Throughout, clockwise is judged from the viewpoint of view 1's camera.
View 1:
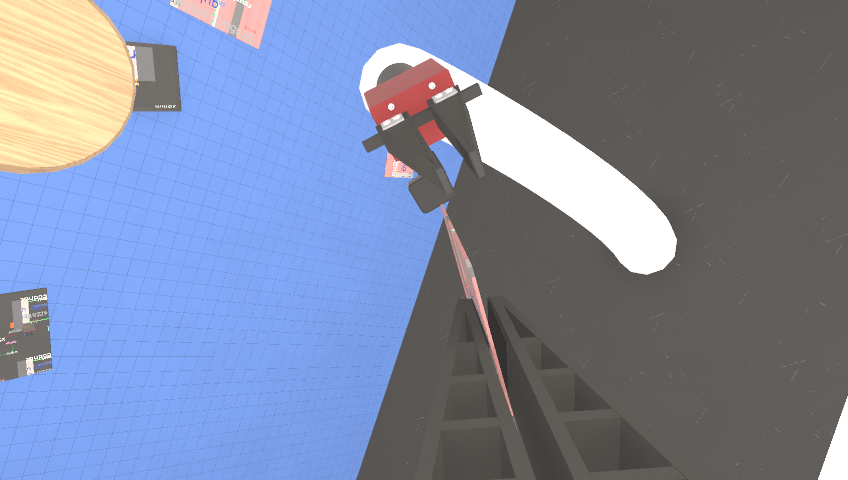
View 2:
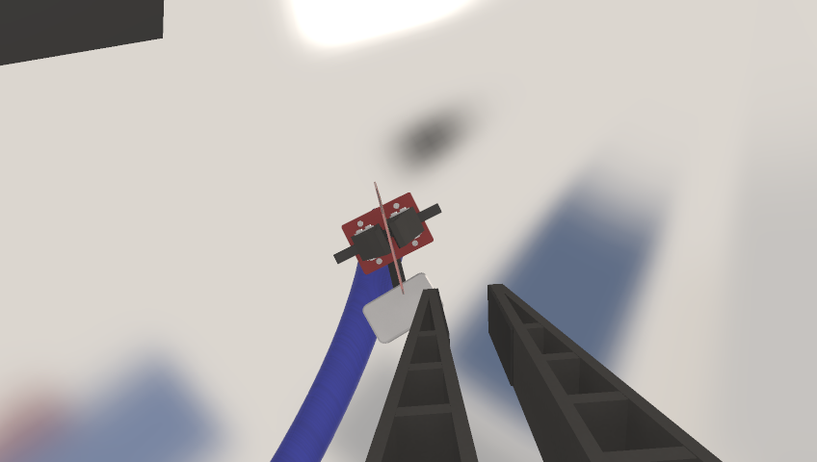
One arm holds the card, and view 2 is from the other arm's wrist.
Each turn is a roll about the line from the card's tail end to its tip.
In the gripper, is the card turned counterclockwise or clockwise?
Counterclockwise

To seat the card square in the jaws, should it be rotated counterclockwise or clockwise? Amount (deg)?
12° clockwise
